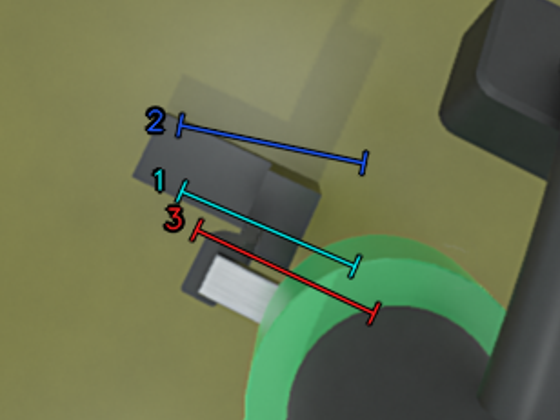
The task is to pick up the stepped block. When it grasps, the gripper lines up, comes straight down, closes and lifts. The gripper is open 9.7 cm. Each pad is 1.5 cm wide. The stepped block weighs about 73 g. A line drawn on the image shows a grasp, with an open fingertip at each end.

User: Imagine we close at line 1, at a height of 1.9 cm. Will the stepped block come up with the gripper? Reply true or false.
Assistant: true
